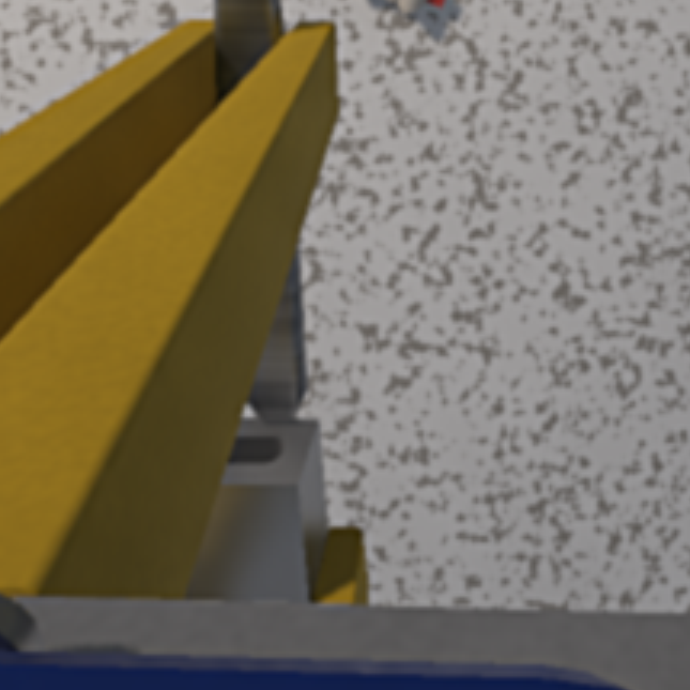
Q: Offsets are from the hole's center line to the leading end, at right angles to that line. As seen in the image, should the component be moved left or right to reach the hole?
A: Left

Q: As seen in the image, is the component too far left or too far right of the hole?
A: Too far right

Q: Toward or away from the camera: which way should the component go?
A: Toward the camera
